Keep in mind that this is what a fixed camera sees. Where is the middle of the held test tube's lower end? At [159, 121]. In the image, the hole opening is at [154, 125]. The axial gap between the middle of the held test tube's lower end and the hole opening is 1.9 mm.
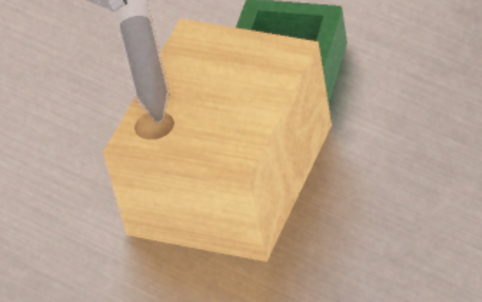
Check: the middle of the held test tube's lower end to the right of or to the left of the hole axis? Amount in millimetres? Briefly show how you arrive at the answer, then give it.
Bottom at [159, 121], hole at [154, 125]
Gap along the axis ≈ 1.9 mm
Pushed straight in, it lands at [160, 125]
Its miss has a component of 5.7 px right
Scale that way ≈ 3.14 px/mm
Offset = 5.7 / 3.14 = 1.8 mm
Answer: 1.8 mm right
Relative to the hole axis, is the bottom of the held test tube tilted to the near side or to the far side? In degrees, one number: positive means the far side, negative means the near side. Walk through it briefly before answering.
Bottom at [159, 121]
30 mm back along its center line: [140, 43]
If it were straight, that would be at [142, 55]
The difference has a component of 13.2 px to the far side
At about 2.15 px/mm, that's 13.2 / 2.15 = 6.1 mm
Its back end leans asin(6.1 / 30) = 12° that way, so its bottom points to the near side
Answer: -12
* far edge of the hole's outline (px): [151, 112]
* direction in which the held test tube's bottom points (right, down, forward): [0.07, 0.81, 0.58]
